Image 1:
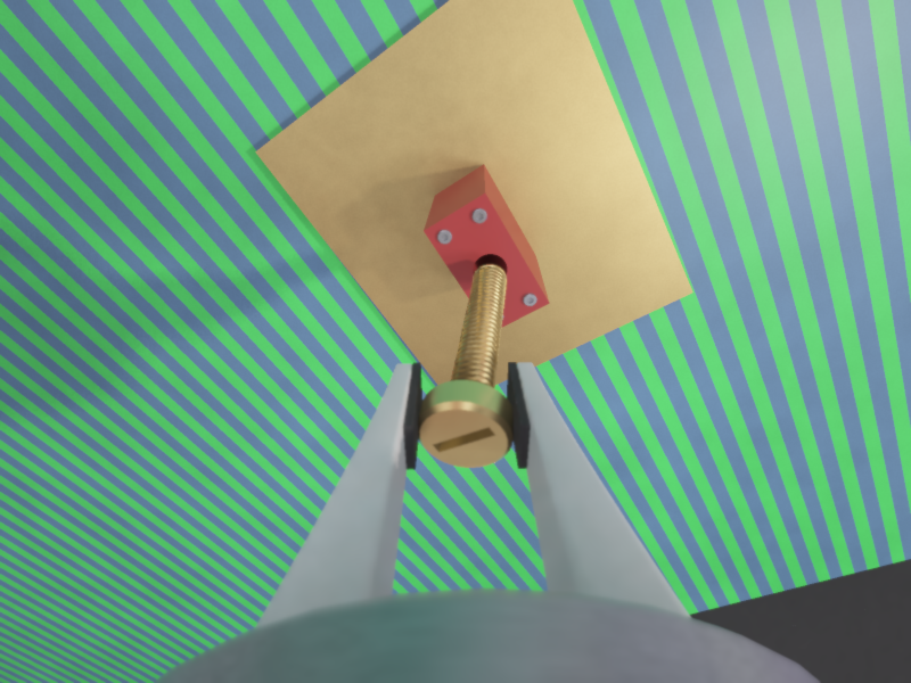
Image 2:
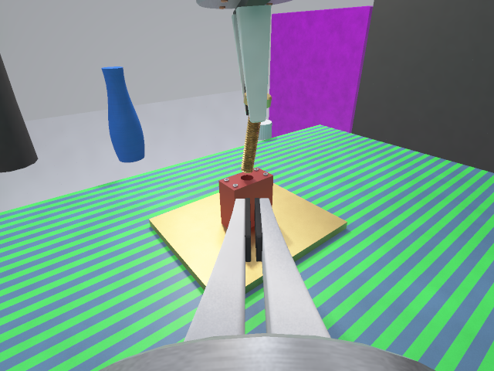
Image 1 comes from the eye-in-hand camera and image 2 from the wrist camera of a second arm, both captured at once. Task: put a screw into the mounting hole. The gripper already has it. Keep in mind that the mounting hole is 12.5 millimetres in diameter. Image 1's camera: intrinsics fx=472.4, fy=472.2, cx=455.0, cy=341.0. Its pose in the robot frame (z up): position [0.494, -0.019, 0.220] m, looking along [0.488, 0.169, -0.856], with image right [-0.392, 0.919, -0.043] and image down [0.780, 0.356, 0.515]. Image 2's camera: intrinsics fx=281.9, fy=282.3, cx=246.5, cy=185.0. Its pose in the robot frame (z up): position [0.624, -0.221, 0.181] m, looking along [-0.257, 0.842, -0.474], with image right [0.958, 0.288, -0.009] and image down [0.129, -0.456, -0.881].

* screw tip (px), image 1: (490, 278)
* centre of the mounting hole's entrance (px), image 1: (490, 270)
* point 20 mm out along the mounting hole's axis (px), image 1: (491, 293)
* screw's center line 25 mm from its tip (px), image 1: (483, 320)
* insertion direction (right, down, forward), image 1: [0.04, -0.51, 0.86]
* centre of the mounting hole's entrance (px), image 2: (247, 177)
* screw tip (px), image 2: (246, 170)
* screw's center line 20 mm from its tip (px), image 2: (249, 151)
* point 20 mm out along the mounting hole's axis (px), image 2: (246, 158)
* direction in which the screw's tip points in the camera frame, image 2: [-0.13, 0.83, 0.54]
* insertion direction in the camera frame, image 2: [0.01, 0.88, 0.47]
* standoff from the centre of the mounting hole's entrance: 8 mm
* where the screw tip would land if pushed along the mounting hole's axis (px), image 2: (246, 177)
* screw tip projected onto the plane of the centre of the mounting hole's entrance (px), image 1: (489, 269)

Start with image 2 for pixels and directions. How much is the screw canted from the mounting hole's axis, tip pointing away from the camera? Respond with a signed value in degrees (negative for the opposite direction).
5

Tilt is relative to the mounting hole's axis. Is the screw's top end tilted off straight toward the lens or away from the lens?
Toward the lens, 5 degrees.
